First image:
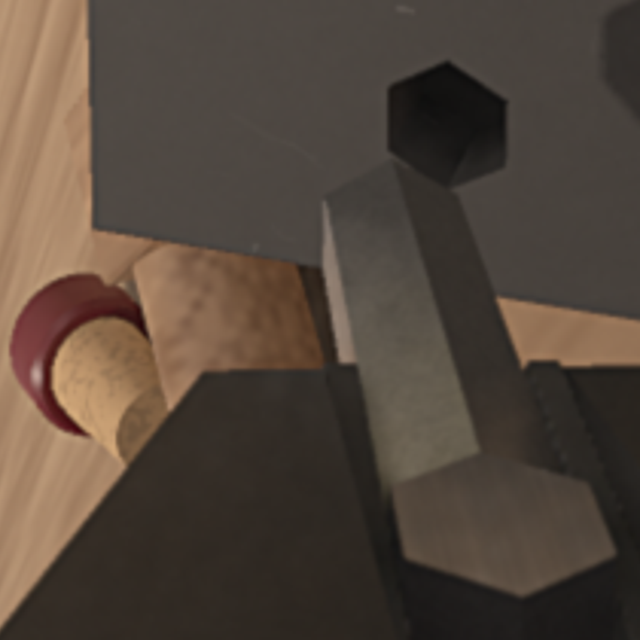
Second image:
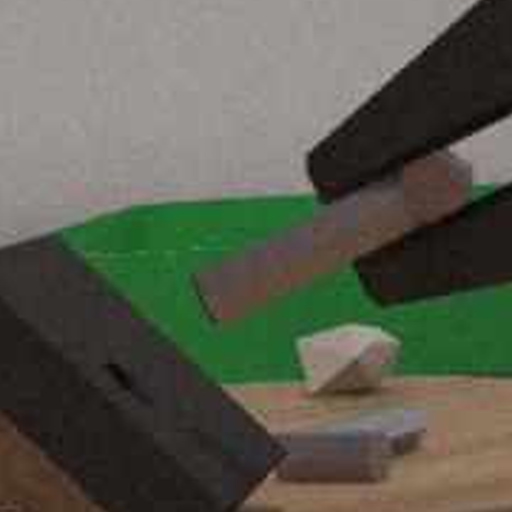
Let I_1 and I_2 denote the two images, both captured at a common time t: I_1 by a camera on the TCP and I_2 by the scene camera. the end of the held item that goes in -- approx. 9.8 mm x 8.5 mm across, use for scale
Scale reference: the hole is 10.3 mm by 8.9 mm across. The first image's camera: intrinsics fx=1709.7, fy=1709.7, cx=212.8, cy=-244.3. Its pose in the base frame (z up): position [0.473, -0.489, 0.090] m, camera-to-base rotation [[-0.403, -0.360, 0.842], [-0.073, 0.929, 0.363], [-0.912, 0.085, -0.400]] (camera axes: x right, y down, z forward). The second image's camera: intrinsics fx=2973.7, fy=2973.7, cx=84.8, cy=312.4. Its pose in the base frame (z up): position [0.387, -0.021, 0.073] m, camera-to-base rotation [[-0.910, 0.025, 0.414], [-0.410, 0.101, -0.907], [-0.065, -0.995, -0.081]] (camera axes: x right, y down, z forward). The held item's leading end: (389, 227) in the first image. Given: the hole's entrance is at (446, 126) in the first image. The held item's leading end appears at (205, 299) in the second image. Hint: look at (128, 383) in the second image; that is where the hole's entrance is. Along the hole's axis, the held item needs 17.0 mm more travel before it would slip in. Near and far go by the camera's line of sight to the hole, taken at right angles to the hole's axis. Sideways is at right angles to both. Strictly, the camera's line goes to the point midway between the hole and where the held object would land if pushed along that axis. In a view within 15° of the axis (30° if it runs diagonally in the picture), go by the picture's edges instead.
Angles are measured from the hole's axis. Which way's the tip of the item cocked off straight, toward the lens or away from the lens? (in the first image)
Away
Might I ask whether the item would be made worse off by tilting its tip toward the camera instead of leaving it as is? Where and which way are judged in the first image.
No
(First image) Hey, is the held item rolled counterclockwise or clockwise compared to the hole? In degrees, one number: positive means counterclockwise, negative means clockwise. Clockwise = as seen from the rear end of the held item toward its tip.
0.0
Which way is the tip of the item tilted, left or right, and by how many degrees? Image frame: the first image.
Left, 18.3 degrees
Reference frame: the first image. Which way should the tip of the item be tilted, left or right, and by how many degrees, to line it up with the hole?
Right, 18.3 degrees
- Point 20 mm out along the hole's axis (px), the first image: (376, 247)
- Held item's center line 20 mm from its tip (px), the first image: (434, 394)
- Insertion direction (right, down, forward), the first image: [0.34, -0.18, 0.92]
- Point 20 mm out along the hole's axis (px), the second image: (218, 284)
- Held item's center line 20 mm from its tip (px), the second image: (327, 239)
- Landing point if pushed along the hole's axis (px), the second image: (128, 383)
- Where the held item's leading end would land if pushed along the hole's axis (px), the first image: (447, 126)
